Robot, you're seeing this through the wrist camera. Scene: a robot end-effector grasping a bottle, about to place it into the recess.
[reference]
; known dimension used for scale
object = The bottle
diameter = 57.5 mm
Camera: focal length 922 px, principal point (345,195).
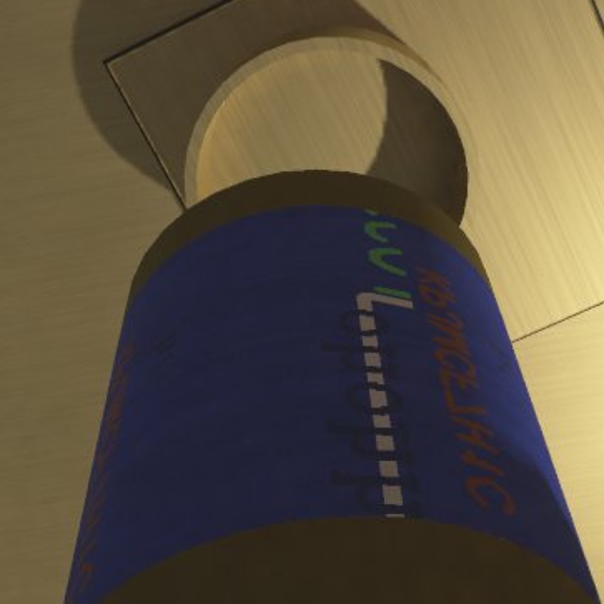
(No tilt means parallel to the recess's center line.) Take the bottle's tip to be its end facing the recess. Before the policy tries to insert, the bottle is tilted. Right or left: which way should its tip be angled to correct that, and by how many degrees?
Right, 5.3 degrees
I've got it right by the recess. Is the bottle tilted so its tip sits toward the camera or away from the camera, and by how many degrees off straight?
Tip toward the camera, 15.1°
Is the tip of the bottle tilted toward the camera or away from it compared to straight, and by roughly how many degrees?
Toward the camera, 15.1°
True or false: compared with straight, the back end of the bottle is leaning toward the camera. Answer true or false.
false
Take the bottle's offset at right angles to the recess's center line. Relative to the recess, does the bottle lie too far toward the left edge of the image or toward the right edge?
It lies too far toward the left edge.
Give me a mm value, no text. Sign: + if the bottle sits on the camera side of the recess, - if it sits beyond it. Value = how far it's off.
-2.2
